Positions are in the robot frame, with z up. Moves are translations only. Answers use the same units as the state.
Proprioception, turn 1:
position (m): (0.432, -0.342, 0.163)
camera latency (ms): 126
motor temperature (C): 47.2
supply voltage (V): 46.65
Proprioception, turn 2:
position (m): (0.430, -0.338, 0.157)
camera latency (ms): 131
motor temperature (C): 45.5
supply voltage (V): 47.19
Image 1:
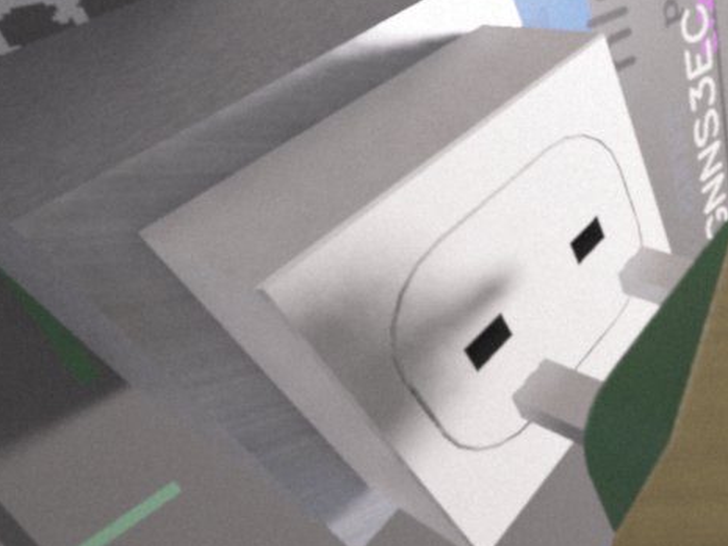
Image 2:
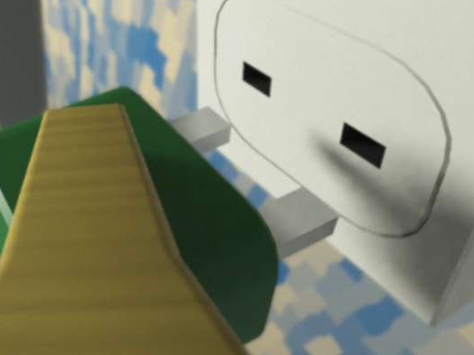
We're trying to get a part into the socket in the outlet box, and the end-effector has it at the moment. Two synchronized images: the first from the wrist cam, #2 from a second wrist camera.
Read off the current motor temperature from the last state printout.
45.5 C
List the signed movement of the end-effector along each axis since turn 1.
(-0.002, 0.004, -0.006)
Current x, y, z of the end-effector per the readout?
(0.430, -0.338, 0.157)
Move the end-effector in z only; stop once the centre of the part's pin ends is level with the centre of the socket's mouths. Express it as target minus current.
(0.000, 0.000, -0.012)
